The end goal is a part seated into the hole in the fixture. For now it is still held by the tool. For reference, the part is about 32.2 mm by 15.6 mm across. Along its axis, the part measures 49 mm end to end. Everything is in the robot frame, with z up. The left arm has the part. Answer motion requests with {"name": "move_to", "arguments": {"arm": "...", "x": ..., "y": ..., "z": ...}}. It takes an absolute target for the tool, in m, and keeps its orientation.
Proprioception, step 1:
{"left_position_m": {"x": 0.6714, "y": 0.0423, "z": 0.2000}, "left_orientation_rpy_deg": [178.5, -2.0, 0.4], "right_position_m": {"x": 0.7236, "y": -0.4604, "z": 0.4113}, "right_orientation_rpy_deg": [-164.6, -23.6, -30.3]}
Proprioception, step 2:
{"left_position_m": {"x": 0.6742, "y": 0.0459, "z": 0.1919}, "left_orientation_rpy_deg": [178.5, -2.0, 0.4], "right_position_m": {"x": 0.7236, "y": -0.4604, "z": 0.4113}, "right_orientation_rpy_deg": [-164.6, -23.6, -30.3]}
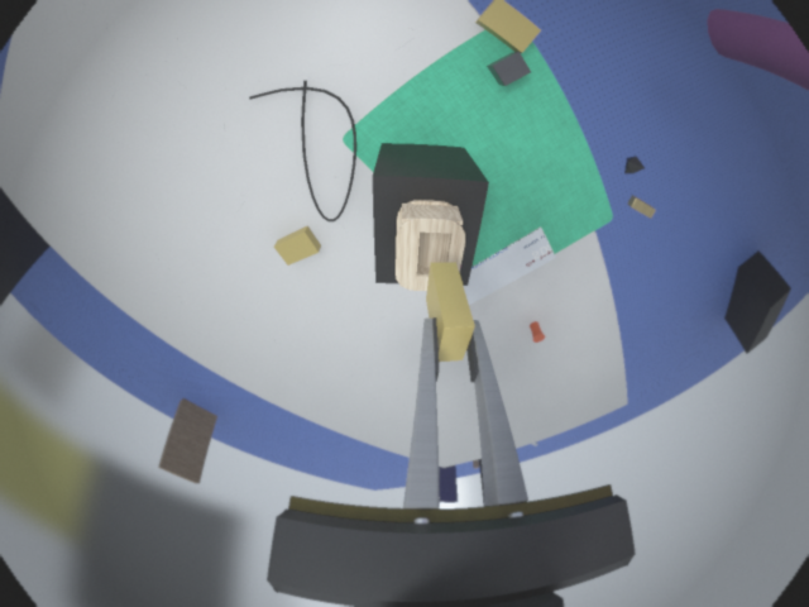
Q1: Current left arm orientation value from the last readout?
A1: [178.5, -2.0, 0.4]

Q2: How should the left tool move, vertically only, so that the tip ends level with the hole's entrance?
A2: {"name": "move_to", "arguments": {"arm": "left", "x": 0.6742, "y": 0.0459, "z": 0.1632}}

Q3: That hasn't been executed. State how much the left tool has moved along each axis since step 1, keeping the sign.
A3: {"x": 0.0028, "y": 0.0036, "z": -0.0081}
